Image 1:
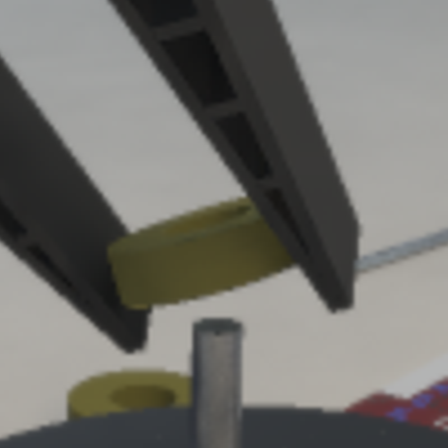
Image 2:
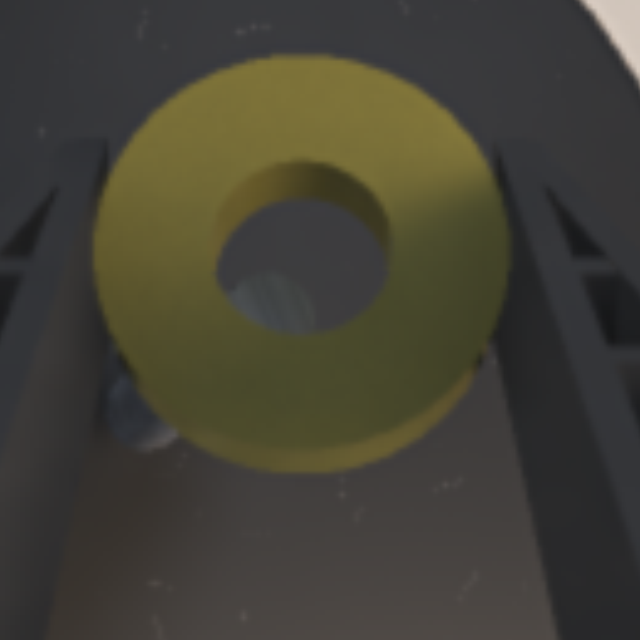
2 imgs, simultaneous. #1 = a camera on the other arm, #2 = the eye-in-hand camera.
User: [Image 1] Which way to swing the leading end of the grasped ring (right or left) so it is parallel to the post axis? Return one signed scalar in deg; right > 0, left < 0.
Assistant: -16.8
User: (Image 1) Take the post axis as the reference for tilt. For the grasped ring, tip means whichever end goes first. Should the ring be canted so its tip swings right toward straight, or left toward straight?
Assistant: Left
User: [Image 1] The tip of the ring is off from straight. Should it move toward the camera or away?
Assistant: away
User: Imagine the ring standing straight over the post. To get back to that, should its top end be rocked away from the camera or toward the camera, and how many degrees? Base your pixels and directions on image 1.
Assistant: Toward the camera, 9.0 degrees.
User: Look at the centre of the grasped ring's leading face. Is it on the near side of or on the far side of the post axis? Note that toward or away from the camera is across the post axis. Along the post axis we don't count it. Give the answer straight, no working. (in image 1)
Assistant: Far side
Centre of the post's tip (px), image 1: [217, 326]
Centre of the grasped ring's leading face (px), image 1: [221, 275]
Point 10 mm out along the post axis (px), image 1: [219, 260]
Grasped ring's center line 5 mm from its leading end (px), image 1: [212, 242]
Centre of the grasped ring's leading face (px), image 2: [301, 280]
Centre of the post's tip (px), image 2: [270, 318]
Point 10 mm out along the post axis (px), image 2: [312, 287]
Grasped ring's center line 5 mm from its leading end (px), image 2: [301, 259]
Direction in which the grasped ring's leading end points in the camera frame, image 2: [0.00, 0.33, 0.94]
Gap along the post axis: 7.3 mm
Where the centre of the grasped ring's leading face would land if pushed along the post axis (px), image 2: [271, 303]
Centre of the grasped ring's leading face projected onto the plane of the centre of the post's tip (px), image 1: [220, 323]
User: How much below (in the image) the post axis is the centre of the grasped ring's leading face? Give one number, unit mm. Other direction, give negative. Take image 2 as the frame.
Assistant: -1.2
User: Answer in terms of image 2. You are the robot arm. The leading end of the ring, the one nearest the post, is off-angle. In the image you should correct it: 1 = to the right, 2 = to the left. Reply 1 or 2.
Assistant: 2
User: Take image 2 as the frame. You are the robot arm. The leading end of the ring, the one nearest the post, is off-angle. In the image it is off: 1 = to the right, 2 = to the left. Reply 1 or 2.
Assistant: 1
